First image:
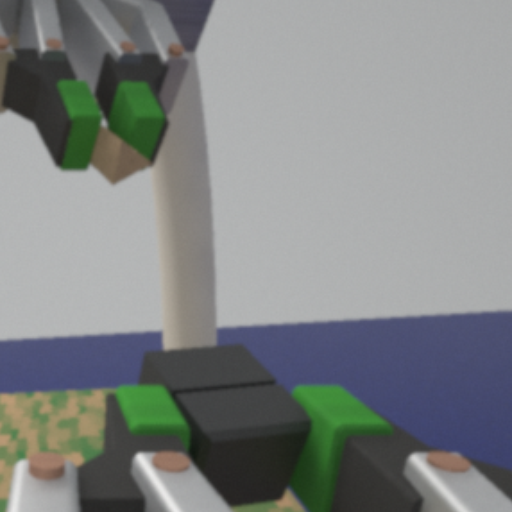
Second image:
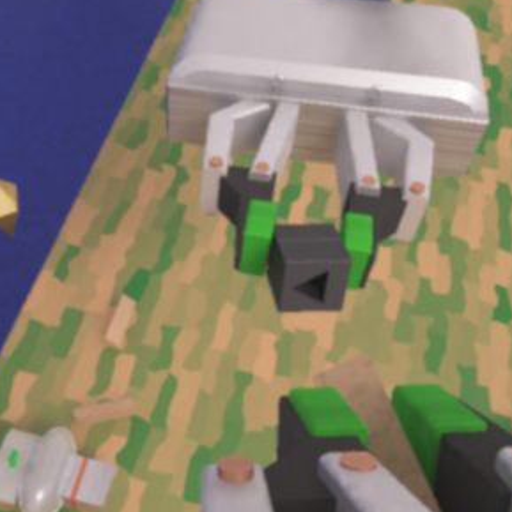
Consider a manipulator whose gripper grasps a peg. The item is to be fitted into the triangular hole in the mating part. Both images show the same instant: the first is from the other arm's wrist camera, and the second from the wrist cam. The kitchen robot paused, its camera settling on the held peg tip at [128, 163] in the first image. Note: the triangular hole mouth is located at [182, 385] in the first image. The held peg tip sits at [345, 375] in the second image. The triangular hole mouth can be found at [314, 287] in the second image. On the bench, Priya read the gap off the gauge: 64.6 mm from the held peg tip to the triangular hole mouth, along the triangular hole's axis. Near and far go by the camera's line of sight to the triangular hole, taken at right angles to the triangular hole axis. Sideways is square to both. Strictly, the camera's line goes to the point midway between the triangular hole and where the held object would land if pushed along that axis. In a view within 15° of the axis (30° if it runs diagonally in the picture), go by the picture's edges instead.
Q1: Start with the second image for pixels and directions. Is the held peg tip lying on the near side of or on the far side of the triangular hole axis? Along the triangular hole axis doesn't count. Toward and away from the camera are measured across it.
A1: near side

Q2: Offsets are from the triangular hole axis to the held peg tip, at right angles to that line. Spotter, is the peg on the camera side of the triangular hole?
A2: Yes

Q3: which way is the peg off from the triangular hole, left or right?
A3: left

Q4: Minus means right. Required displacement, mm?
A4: -1 mm

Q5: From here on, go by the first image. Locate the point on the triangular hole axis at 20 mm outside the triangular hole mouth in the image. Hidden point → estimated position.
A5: [141, 331]

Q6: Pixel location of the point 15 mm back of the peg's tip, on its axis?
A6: [107, 146]

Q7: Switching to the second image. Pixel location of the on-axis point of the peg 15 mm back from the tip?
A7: [367, 430]

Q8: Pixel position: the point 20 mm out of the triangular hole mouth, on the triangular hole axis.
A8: [331, 328]

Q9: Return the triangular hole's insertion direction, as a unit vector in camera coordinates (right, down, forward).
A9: [-0.03, -0.63, 0.78]

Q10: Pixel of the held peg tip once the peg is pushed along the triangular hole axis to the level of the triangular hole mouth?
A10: [283, 221]

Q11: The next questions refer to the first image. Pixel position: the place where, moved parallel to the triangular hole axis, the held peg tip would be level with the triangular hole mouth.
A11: [269, 279]

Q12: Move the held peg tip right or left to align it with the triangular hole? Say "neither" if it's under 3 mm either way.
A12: left

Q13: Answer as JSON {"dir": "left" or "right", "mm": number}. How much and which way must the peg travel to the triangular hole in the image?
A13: {"dir": "left", "mm": 23}
